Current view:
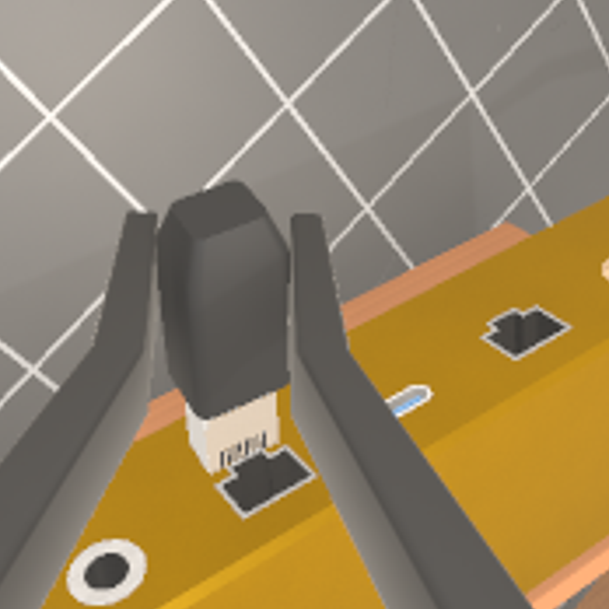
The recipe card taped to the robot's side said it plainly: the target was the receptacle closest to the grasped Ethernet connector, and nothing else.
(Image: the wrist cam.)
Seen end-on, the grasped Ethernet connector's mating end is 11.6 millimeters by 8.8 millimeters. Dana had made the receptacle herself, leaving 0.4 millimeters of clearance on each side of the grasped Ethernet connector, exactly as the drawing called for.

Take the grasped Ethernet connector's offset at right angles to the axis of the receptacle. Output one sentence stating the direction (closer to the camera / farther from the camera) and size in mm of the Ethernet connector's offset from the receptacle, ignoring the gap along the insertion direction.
The Ethernet connector is 1.9 mm closer to the camera.
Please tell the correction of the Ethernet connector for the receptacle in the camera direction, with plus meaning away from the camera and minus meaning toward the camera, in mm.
+1.9 mm
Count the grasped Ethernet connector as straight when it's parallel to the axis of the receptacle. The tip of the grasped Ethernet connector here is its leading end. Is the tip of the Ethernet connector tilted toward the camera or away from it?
away
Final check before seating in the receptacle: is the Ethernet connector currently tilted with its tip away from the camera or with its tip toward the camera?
It is tilted with its tip 10° away from the camera.
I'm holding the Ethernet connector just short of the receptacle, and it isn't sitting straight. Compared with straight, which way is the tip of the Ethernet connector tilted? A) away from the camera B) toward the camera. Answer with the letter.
A
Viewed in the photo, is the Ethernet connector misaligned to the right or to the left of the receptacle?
Left
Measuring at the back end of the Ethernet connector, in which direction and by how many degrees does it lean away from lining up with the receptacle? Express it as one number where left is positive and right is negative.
-5°
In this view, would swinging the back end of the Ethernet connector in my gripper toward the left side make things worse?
No
